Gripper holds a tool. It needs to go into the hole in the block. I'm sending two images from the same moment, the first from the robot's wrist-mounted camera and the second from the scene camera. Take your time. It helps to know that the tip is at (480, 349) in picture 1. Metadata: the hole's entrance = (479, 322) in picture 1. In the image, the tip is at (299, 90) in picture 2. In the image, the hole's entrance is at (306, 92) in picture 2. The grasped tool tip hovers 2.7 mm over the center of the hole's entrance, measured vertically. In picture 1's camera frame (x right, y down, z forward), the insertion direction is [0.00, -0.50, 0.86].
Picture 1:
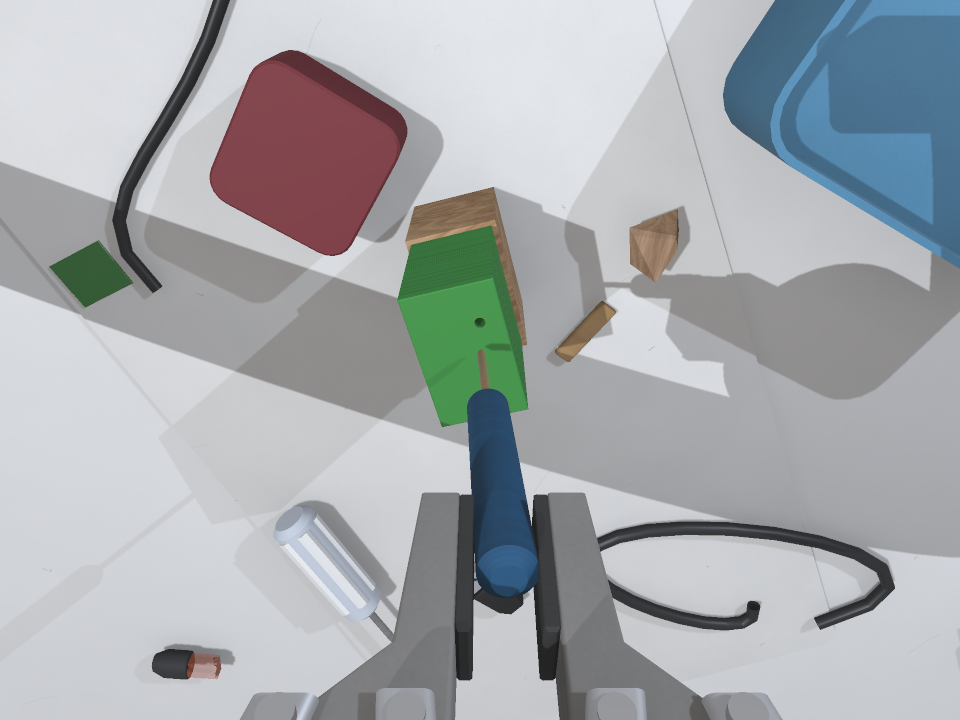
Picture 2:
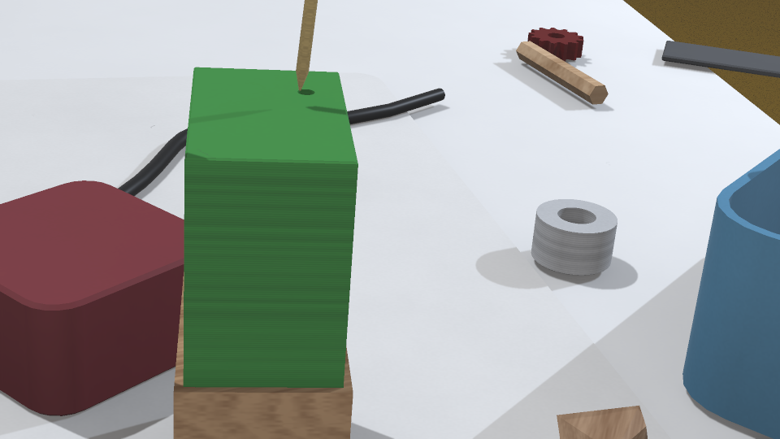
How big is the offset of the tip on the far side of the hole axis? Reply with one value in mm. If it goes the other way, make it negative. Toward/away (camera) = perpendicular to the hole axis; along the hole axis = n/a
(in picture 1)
7

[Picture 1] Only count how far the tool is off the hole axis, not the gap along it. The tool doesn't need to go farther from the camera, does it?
No, it doesn't.

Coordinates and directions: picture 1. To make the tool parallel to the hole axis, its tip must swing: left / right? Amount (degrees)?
right, 3°

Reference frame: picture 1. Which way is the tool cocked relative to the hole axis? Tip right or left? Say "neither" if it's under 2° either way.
left

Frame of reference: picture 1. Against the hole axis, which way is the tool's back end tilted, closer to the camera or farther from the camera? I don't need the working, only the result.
closer

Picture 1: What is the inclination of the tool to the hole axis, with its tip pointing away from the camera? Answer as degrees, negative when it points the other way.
10
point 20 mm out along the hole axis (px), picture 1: (479, 359)
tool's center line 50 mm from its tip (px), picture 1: (490, 429)
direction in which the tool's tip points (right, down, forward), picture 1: [-0.05, -0.34, 0.94]
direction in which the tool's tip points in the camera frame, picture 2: [-0.14, 0.96, 0.26]
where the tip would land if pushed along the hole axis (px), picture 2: (299, 105)
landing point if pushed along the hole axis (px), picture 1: (480, 344)

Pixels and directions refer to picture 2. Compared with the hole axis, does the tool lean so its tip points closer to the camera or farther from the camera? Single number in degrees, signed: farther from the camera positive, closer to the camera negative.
-10

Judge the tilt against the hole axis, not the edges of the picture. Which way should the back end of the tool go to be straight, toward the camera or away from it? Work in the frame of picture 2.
Toward the camera, by 10°.
